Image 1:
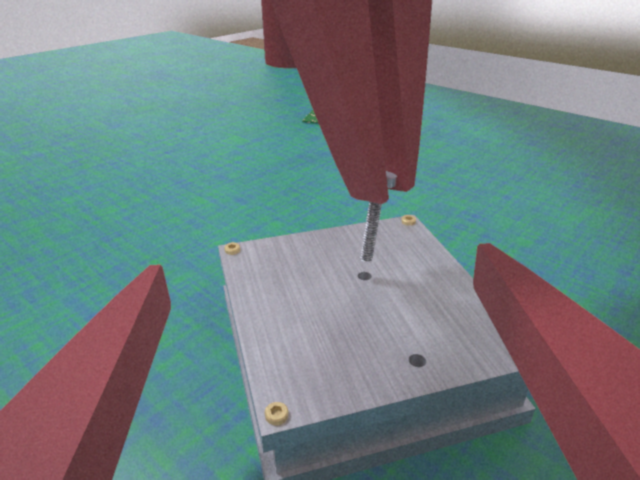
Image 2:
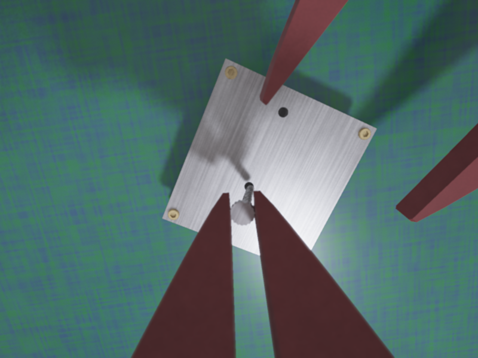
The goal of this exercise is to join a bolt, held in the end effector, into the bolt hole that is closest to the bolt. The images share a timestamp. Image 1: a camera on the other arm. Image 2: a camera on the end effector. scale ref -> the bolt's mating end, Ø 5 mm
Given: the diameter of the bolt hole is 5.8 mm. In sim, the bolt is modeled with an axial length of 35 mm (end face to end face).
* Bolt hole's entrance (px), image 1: (364, 276)
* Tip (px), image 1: (366, 260)
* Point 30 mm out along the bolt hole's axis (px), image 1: (368, 210)
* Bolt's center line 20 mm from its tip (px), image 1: (374, 212)
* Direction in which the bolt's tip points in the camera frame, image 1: [-0.11, 0.91, 0.40]
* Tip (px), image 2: (250, 189)
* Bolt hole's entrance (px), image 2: (249, 186)
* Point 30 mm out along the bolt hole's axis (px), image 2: (252, 203)
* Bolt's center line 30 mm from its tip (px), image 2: (243, 209)
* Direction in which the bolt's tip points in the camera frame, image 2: [0.15, -0.29, 0.94]
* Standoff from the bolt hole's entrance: 8.4 mm
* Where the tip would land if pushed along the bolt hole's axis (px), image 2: (249, 185)
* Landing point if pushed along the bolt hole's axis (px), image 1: (365, 277)
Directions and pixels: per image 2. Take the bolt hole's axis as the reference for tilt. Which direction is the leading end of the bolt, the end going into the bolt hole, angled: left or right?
right
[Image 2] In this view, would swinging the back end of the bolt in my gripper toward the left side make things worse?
Yes
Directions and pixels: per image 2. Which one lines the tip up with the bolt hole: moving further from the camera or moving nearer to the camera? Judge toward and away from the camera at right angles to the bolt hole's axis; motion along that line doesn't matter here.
Further
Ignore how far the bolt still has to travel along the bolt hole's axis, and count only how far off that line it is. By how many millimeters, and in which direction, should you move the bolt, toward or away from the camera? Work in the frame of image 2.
0.7 mm away from the camera
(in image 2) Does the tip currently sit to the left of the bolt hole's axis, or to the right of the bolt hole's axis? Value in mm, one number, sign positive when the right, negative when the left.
+0.6
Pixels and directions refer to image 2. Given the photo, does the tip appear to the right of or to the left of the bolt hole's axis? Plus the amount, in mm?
Right, 0.6 mm
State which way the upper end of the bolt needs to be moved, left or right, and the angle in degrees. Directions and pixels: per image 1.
Left, 5 degrees
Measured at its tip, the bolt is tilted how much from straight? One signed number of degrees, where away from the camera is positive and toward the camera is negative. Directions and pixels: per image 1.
-9°
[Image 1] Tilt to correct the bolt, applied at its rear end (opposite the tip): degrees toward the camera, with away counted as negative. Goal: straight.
9°
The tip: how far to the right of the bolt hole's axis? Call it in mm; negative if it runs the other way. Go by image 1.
+0.3
